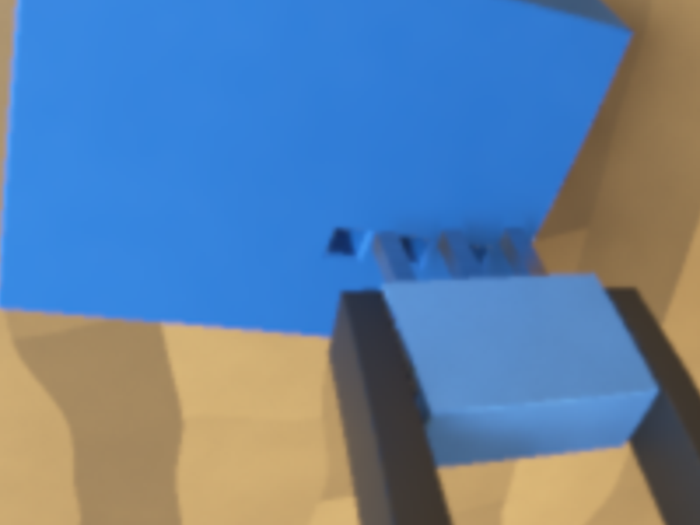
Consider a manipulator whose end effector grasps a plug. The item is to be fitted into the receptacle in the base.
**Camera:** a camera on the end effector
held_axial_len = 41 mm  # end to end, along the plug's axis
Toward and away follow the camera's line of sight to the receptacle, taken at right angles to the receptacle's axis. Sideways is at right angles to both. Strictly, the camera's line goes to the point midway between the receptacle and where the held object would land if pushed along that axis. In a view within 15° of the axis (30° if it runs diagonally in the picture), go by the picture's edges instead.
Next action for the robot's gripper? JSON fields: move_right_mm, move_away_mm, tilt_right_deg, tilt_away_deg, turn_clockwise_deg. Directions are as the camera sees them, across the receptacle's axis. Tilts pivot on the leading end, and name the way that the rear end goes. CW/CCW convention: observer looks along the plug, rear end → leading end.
{"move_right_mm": -7.0, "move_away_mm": 1.6, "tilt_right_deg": -2, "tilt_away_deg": -2, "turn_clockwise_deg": 9}
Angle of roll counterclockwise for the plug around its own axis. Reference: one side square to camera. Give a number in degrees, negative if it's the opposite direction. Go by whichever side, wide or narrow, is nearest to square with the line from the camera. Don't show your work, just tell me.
-34
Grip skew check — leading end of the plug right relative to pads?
No
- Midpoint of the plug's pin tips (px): [449, 237]
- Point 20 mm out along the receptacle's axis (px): [443, 338]
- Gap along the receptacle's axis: 1.9 mm
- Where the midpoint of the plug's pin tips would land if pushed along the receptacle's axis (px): [445, 230]
